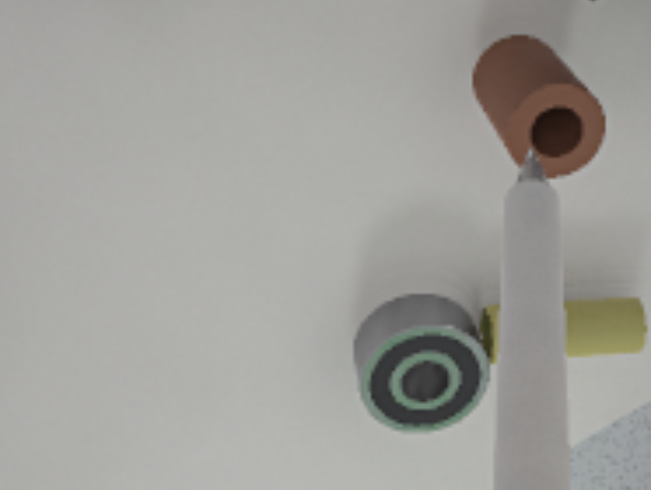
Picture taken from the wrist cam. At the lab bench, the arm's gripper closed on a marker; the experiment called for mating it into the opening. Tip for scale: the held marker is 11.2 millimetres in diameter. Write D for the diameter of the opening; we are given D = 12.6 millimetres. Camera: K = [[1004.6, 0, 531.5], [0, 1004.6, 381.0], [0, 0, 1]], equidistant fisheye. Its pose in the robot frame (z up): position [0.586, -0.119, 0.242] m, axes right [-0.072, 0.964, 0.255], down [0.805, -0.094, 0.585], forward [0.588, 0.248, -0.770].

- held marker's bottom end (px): (531, 150)
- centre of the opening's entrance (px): (557, 132)
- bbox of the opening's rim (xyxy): [530, 106, 583, 157]
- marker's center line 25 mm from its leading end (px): (531, 210)
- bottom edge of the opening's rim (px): (556, 157)
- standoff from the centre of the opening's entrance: 6.5 mm
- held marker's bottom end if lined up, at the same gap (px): (565, 143)
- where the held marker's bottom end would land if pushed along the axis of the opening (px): (524, 139)
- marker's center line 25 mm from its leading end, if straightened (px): (564, 200)
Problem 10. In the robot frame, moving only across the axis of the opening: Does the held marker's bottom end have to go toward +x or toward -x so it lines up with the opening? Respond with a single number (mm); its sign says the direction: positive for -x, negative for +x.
1.6
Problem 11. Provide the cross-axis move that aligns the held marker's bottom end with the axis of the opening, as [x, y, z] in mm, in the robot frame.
[-1.6, 7.5, 0.0]
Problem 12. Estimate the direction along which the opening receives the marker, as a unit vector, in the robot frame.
[0.00, 0.00, -1.00]
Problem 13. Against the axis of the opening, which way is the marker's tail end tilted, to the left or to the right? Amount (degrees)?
15° left
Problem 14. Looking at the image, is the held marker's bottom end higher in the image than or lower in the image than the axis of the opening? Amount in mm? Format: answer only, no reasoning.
1.0 mm lower
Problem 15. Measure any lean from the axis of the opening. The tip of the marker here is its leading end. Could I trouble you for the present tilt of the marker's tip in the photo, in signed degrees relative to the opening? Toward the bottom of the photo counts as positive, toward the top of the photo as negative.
-5°
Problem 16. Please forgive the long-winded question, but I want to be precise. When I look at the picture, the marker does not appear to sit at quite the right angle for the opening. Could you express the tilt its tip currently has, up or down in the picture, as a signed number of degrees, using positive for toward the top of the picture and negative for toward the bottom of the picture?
+5°
